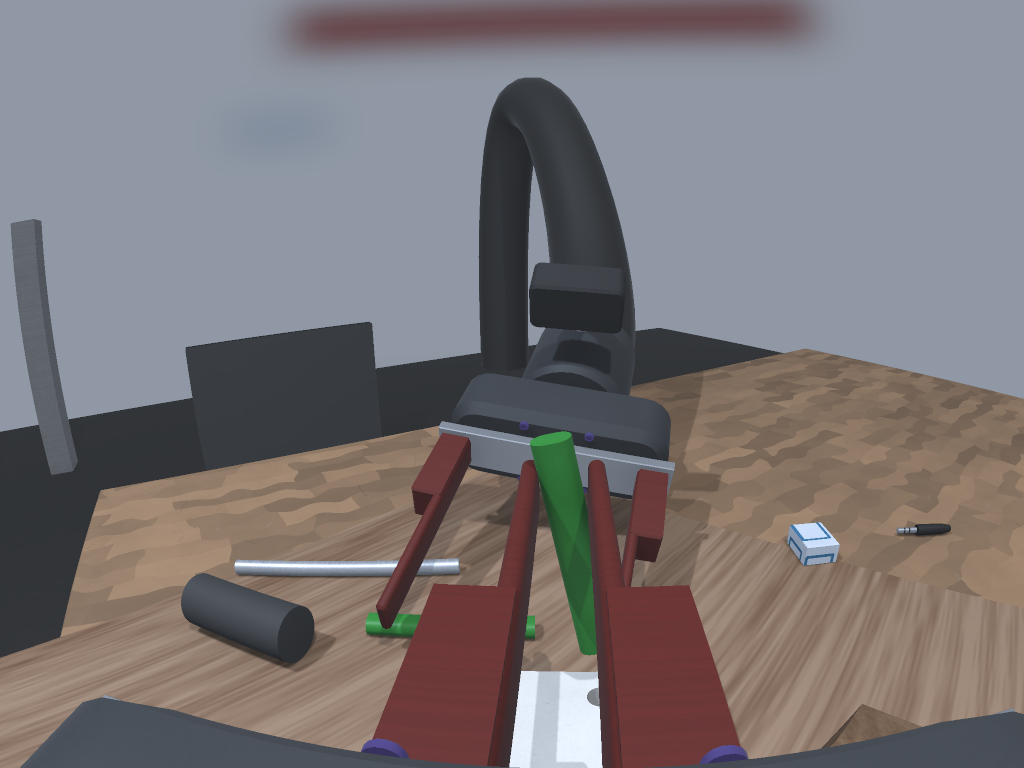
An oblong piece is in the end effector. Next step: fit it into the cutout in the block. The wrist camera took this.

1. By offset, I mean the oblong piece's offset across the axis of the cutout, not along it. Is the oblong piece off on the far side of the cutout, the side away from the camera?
Yes
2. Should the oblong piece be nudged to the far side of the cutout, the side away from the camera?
No
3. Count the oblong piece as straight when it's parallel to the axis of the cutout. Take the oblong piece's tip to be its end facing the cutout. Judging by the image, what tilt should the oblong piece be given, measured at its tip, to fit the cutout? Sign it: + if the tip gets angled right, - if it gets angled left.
-12°
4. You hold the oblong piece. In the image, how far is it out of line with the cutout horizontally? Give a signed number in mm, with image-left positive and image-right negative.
+4 mm
